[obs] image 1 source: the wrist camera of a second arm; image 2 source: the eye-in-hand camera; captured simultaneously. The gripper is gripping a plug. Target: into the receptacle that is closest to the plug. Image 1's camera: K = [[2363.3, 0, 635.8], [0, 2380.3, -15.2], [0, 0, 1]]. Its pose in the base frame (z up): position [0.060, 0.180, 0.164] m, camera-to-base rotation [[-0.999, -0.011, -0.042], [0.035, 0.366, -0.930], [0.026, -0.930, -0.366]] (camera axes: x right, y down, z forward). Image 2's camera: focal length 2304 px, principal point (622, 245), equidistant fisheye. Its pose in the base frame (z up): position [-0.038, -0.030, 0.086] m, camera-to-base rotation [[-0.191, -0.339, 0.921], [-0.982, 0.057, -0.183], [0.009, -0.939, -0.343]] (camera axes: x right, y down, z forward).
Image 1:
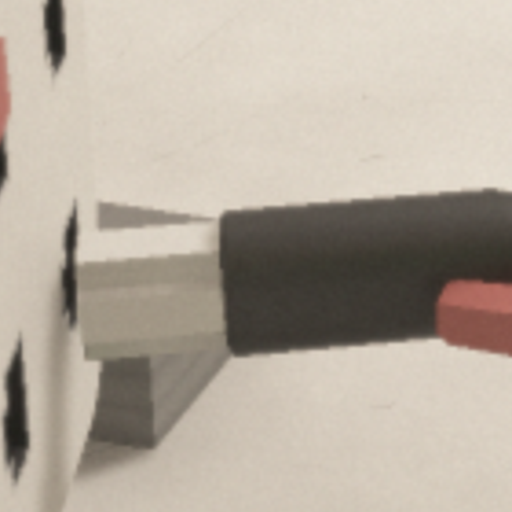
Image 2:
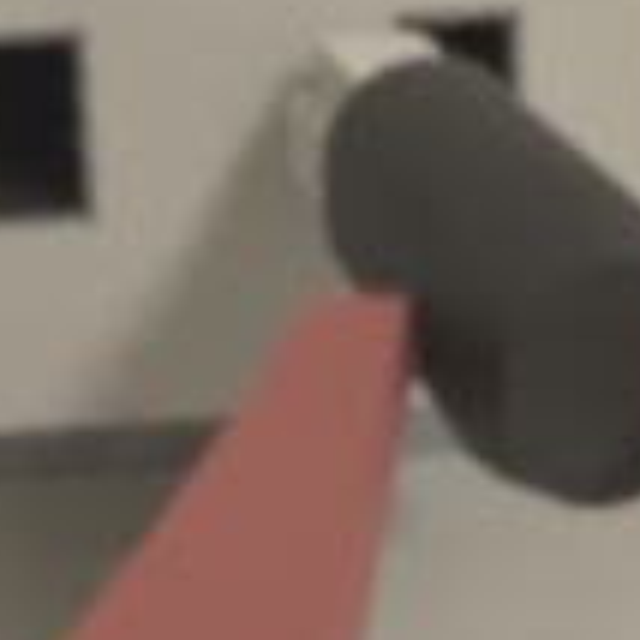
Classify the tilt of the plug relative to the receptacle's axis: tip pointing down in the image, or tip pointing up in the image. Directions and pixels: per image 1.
Down

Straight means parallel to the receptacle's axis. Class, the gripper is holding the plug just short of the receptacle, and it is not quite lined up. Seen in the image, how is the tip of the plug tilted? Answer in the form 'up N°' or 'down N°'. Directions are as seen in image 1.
down 5°

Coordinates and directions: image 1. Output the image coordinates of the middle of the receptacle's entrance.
(73, 268)

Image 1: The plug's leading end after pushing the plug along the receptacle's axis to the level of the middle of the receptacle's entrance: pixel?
(62, 297)

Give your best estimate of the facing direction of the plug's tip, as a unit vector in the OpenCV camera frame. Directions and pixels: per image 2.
[-0.32, -0.30, 0.90]

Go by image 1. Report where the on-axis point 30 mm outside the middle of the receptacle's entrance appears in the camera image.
(353, 270)

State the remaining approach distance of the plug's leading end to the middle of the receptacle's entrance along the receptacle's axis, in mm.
2 mm

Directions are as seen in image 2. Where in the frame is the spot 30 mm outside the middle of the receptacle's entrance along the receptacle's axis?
(527, 260)

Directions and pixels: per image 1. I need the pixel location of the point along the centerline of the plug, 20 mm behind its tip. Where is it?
(272, 280)

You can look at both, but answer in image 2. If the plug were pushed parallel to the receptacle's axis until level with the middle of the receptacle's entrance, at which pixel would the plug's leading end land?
(367, 111)

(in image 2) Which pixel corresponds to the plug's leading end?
(369, 120)

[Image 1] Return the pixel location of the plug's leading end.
(80, 297)

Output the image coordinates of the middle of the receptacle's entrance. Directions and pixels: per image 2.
(458, 106)

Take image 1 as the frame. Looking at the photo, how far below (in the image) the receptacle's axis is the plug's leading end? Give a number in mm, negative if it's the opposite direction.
3

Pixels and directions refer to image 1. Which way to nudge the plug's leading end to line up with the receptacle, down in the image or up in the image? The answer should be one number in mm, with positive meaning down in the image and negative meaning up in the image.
-3

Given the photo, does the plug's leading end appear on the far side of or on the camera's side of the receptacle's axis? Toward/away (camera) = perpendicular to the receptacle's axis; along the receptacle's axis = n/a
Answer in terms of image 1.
Camera's side

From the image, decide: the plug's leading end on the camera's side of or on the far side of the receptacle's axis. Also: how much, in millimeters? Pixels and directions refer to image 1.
5 mm to the camera's side

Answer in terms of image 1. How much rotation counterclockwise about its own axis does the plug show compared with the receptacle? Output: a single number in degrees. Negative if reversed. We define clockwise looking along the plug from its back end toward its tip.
1

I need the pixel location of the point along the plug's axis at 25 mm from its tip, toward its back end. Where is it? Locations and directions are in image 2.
(467, 229)

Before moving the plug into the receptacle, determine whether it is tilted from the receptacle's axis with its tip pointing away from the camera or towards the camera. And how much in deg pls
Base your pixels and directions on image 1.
6° towards

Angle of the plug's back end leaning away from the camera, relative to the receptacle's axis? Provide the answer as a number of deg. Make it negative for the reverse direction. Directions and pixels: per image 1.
6

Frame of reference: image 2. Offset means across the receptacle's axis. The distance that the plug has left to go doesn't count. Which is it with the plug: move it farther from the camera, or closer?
Move it farther from the camera, 2 mm.

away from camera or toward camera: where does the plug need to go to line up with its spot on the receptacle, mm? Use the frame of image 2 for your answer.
away from camera, 2 mm

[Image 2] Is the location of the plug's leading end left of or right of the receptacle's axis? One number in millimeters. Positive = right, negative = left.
-6

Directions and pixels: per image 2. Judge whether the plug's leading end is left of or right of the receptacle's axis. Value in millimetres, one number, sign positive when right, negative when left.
-6
